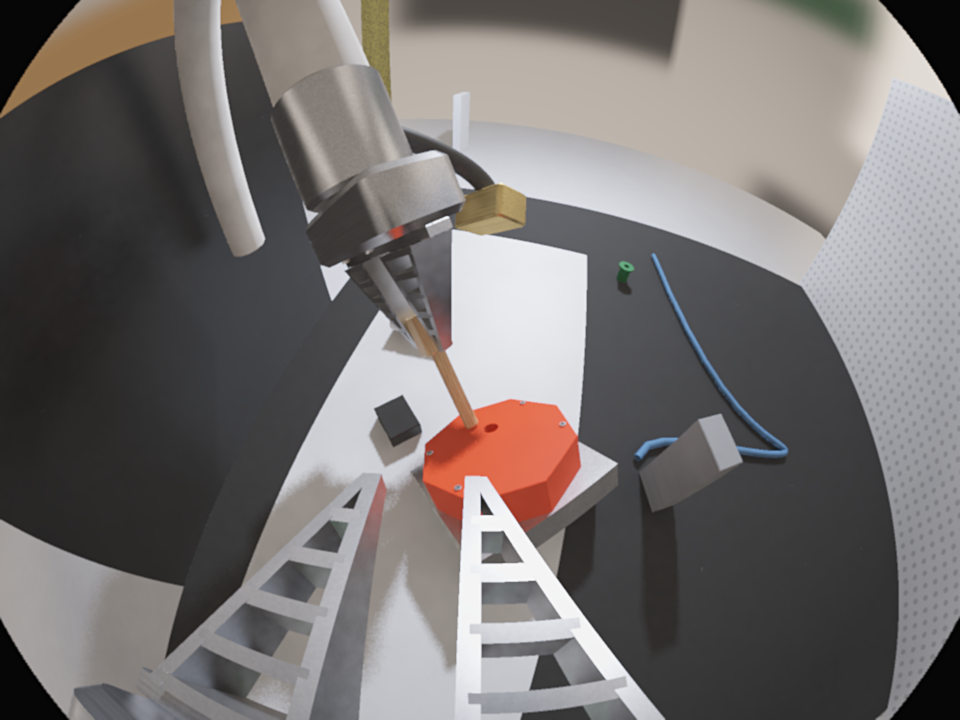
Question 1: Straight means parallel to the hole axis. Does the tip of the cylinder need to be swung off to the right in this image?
No.
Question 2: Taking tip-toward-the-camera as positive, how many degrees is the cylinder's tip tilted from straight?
9 degrees
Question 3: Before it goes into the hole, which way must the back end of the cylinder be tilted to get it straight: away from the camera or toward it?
The back end must be tilted 9° toward the camera.
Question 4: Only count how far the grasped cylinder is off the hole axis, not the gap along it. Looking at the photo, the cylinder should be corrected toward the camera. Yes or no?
Yes
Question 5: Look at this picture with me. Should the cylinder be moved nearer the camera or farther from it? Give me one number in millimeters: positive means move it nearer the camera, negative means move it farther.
+8 mm
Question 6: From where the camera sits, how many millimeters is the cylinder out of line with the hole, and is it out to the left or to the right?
11 mm, to the left
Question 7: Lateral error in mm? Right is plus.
-11 mm
